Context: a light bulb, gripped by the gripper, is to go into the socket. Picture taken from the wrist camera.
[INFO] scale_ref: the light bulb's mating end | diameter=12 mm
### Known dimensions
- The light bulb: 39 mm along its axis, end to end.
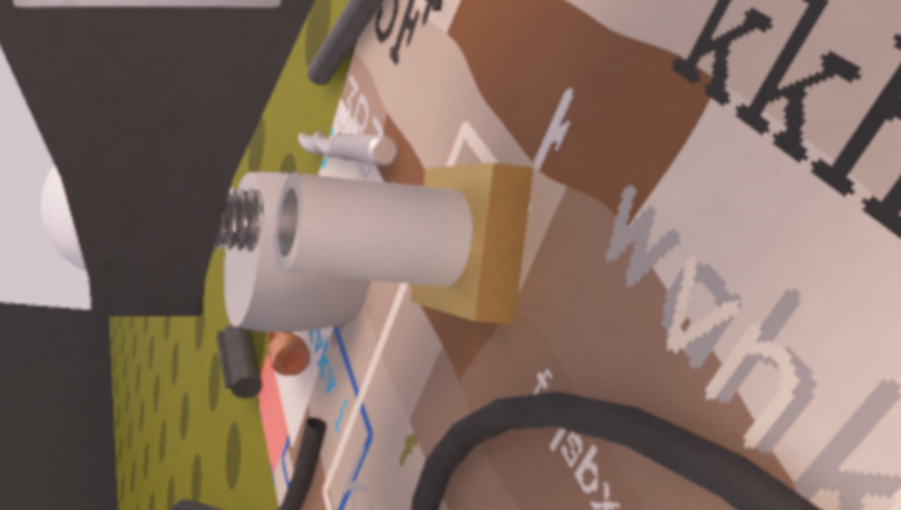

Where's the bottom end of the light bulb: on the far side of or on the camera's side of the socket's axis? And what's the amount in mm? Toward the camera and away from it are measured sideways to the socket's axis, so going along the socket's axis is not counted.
0.3 mm to the camera's side
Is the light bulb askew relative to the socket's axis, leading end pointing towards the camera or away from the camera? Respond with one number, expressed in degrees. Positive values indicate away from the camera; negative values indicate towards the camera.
0
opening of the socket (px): [287, 222]
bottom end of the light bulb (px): [255, 220]
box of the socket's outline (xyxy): [278, 187, 298, 257]
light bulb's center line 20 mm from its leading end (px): [148, 210]
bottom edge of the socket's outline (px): [284, 257]
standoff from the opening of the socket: 6.1 mm
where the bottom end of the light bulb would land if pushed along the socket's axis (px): [288, 223]
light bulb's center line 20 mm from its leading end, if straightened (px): [148, 210]
